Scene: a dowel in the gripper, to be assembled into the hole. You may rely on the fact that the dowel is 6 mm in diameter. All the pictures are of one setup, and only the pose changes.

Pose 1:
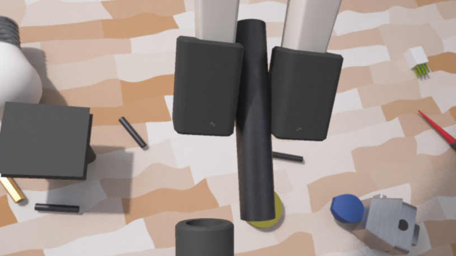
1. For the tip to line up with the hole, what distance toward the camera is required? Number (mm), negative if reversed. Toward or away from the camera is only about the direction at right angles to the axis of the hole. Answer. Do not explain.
+1.0
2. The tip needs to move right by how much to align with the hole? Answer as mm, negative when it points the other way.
-9.0
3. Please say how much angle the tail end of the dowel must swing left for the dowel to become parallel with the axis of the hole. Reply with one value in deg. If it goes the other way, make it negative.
-3
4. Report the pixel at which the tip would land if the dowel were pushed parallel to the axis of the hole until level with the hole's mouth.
[257, 221]
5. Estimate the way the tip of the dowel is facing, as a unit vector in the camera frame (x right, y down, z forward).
[0.05, 1.00, 0.02]

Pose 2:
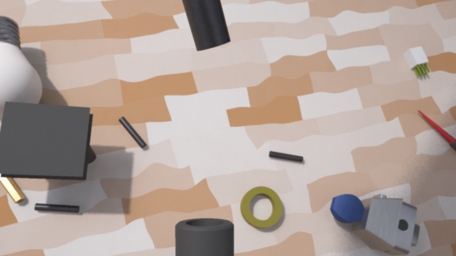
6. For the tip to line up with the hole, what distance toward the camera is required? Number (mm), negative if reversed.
+1.0
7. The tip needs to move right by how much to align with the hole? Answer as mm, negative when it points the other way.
-1.5
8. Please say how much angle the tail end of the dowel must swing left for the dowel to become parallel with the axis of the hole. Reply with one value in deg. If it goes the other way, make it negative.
-16
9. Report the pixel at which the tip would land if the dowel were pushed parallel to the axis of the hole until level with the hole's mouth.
[213, 221]
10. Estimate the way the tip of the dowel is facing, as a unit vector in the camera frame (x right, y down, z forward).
[0.26, 0.88, 0.39]

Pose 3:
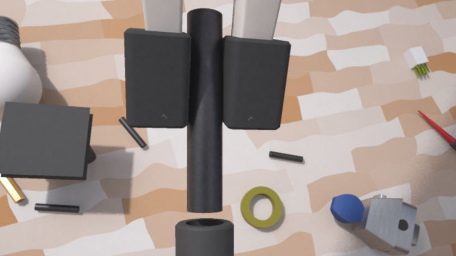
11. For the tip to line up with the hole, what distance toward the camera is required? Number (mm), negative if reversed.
0.0
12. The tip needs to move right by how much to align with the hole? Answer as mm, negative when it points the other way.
0.0
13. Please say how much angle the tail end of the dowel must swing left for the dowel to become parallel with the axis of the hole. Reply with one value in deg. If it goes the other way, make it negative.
0
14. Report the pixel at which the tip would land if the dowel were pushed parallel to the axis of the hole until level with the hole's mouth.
[204, 222]
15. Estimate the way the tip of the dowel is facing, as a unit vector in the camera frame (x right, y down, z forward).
[0.00, 1.00, 0.00]

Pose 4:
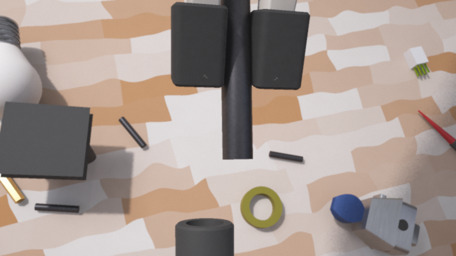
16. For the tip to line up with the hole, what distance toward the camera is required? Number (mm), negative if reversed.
+10.1
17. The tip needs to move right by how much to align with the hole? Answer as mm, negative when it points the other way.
-6.0
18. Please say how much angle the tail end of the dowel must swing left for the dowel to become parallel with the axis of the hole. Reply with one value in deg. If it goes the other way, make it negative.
-1
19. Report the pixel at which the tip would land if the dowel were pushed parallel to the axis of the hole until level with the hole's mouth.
[237, 213]
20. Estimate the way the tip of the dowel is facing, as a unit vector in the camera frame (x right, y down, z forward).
[0.02, 1.00, 0.00]

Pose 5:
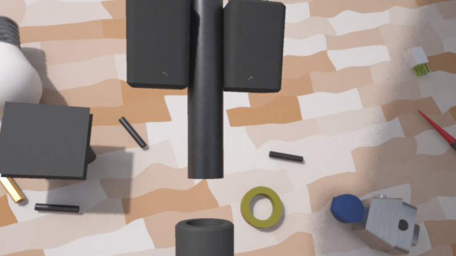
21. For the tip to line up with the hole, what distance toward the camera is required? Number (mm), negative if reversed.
0.0
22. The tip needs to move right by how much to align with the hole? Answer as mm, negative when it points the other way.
-0.2
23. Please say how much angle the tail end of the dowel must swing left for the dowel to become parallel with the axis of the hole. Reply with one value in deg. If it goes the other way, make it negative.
0
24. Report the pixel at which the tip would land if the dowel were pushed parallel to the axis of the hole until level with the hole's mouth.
[205, 222]
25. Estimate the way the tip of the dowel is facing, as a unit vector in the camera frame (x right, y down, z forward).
[0.00, 1.00, 0.01]

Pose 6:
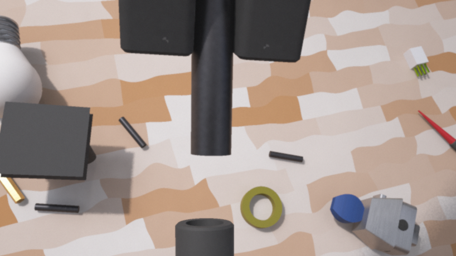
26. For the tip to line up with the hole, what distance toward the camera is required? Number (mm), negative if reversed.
-6.8
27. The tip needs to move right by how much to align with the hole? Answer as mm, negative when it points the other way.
-1.0
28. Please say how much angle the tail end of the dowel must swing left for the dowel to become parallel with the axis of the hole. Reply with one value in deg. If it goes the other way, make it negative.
+1
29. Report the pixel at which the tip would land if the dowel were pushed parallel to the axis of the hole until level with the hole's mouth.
[211, 230]
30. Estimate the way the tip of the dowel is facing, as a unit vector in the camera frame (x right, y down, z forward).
[-0.02, 0.99, 0.11]

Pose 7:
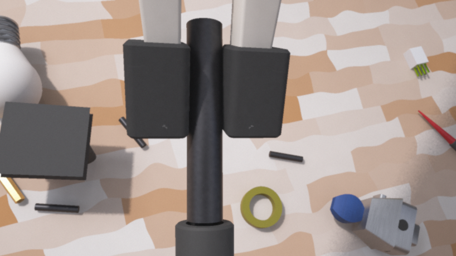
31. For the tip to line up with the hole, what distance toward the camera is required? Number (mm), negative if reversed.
-0.1
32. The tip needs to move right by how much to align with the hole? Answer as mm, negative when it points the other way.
0.0
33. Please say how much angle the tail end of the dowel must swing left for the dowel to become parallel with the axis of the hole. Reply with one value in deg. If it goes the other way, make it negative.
0
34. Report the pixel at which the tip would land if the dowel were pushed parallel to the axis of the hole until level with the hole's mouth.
[204, 222]
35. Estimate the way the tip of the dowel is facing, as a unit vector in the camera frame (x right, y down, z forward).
[0.00, 1.00, 0.00]

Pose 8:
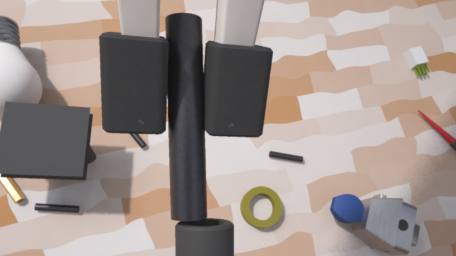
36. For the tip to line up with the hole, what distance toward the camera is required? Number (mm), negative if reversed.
-0.4
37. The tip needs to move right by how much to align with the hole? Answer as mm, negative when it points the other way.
+2.6
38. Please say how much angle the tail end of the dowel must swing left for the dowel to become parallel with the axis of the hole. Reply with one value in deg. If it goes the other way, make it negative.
-2
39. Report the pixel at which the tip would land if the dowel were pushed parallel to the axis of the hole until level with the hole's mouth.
[189, 223]
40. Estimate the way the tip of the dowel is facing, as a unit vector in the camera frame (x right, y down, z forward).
[0.03, 1.00, 0.02]
